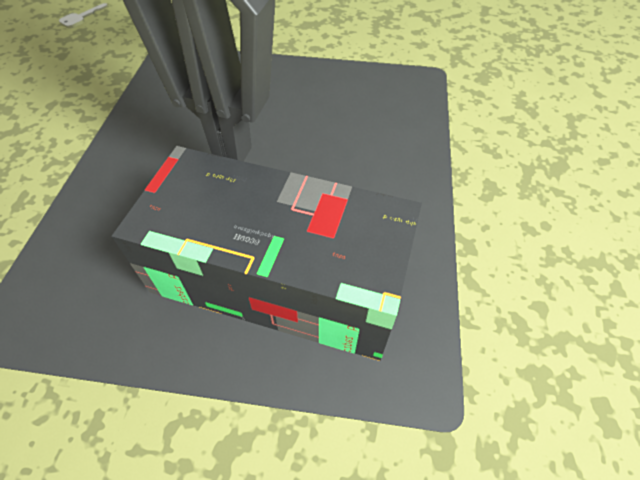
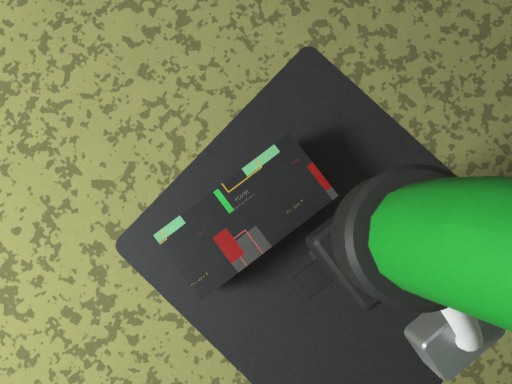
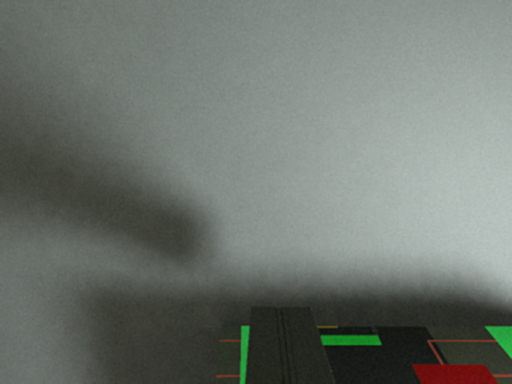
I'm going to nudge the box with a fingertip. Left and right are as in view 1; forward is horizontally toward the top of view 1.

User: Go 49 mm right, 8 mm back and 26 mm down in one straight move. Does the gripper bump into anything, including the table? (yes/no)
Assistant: no
